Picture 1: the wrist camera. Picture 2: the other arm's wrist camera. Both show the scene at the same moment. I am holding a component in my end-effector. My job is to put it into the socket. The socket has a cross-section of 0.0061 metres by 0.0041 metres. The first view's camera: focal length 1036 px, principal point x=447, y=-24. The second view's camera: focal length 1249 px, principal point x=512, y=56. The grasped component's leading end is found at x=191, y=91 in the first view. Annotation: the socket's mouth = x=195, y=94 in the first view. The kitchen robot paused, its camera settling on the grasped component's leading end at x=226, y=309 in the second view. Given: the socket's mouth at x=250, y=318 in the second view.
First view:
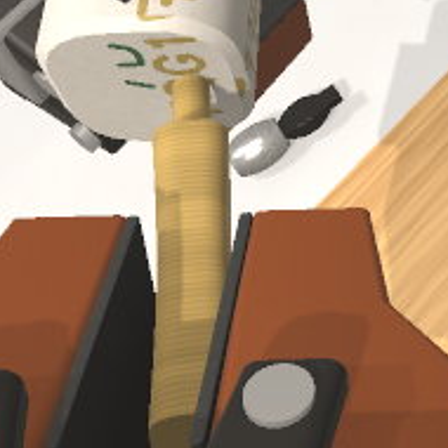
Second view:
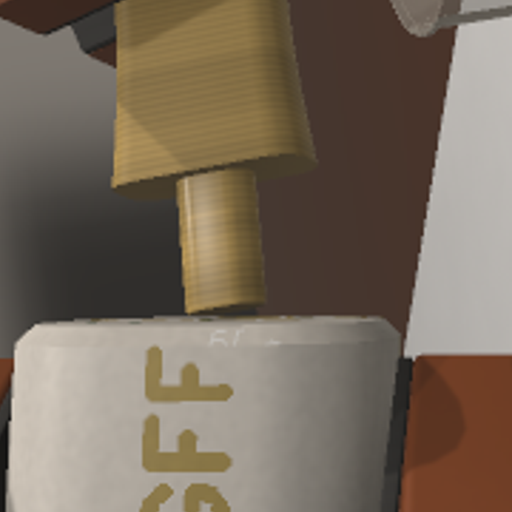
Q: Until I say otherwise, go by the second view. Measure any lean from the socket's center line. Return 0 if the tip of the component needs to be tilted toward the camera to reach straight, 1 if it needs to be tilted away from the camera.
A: 1

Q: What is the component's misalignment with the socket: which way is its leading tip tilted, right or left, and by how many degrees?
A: Right, 6 degrees

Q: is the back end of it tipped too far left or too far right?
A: left
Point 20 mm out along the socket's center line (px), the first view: x=176, y=276
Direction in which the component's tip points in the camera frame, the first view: [-0.19, -0.69, 0.70]
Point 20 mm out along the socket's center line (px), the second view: x=258, y=45
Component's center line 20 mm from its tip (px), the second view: x=205, y=49
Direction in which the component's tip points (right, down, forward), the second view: [0.15, 0.94, -0.30]
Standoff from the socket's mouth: 0.7 mm
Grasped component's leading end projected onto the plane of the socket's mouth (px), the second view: x=226, y=318
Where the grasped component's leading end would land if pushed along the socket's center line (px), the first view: x=192, y=85

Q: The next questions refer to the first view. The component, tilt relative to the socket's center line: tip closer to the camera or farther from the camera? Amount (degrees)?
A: Farther, 10 degrees

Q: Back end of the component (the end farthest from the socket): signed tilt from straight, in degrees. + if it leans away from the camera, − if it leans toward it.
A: -10°

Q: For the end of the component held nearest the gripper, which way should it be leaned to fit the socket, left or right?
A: left

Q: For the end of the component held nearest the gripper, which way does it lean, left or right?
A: right
